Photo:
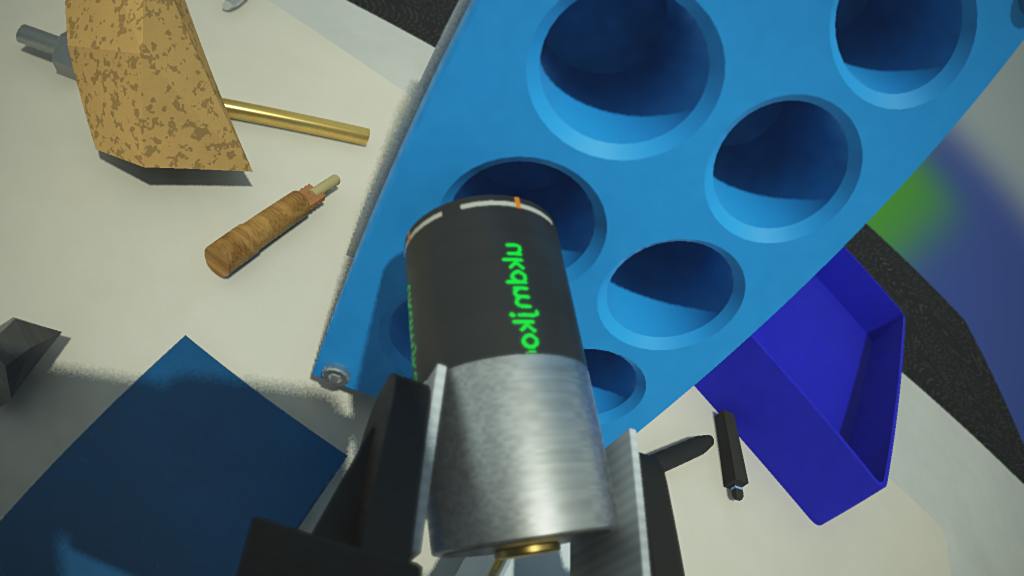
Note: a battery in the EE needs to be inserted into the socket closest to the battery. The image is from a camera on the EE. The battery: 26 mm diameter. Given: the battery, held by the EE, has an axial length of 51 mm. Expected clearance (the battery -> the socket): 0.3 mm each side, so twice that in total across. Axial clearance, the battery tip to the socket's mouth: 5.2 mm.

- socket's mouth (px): (521, 231)
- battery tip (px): (480, 241)
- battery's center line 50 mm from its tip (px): (526, 546)
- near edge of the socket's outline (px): (528, 167)
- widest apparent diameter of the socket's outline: 148 px
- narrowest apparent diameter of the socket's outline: 119 px
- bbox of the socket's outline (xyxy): [447, 167, 595, 286]
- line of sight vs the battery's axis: 55.8°
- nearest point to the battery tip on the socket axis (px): (520, 249)
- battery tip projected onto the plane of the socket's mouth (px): (482, 223)

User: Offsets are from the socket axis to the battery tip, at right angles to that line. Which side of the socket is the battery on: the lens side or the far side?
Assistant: the lens side

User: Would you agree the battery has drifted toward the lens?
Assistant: Yes

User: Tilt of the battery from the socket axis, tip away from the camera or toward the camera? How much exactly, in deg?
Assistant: toward, 17.4°

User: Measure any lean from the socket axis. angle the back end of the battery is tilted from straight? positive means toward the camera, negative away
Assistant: -17.4°

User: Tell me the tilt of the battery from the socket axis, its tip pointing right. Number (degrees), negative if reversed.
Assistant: -12.0

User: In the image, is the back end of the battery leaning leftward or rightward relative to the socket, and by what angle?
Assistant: Rightward, 12.0°
